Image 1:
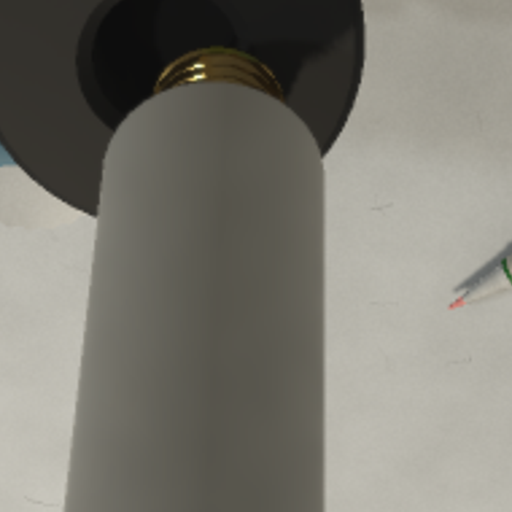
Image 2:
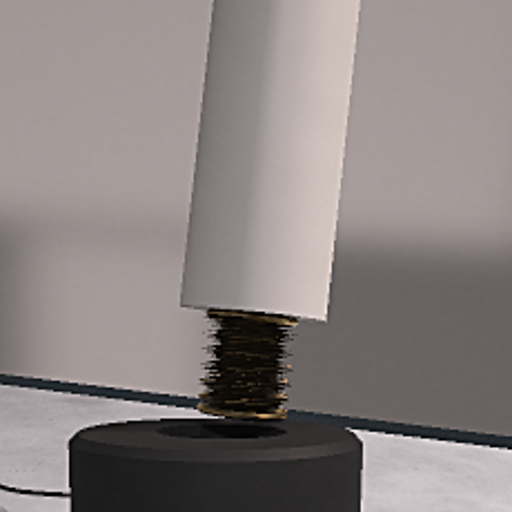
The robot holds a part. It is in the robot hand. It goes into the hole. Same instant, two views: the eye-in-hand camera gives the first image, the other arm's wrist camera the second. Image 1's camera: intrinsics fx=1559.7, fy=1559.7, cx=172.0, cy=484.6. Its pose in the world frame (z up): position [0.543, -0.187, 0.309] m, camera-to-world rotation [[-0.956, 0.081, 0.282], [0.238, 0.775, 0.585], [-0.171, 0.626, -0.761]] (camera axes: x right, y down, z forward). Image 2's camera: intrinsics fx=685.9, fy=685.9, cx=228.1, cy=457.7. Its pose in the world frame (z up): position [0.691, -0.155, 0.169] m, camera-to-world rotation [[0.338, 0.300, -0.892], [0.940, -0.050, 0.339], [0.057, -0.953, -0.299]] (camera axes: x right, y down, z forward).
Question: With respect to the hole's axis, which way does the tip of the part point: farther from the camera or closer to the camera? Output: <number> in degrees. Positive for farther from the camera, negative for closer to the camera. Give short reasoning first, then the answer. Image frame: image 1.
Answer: If it were straight, the part would be seen about 24° from end-on
It's seen about 29° from end-on
Its tail end leans 29 - 24 = 5° farther from the camera, so its tip points closer to the camera
So: -5
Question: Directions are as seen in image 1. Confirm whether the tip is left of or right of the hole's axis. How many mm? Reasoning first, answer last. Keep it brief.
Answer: Tip at (217, 104), hole at (165, 64)
Gap along the axis ≈ 2.0 mm
Pushed straight in, it lands at (217, 97)
Its miss has a component of 52.4 px right
Scale that way ≈ 8.53 px/mm
Offset = 52.4 / 8.53 = 6.1 mm
So: Right, 6.1 mm
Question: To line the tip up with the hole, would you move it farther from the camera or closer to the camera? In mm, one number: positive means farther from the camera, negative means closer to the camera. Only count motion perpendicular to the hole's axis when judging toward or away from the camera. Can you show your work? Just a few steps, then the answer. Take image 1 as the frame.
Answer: Image 1: tip at (217, 104), hole at (165, 64)
Image 2: tip at (241, 415), hole at (221, 430)
Let g be the gap along the axis, d the offset away from image 1's camera, and s the offset to the right in image 1
s ≈ 6.1 mm
In image 1 it looks 4.1 mm out along the axis: 0.38 g + 0.92 d - 0.04 s = 4.1
In image 2 it looks 2.7 mm out along the axis: 0.99 g + 0.01 d + 0.11 s = 2.7
Solving: g = 2.0 mm, d = 3.9 mm
So: -3.9
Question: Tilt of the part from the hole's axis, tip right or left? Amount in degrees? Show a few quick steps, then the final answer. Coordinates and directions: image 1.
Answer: Tip at (217, 104)
50 mm back along its center line: (202, 373)
If it were straight, that would be at (220, 331)
The difference has a component of 17.4 px left
At about 10.81 px/mm, that's 17.4 / 10.81 = 1.6 mm
Its tail end leans asin(1.6 / 50) = 2° that way, so its tip points right
So: Right, 2°
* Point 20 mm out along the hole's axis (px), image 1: (161, 139)
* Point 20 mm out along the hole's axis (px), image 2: (222, 303)
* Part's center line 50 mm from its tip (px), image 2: (275, 99)
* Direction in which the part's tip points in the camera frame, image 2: [-0.10, 0.98, 0.17]
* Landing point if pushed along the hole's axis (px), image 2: (241, 426)
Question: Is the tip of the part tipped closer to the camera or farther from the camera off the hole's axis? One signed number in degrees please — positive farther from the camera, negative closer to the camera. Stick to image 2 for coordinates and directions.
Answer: 1
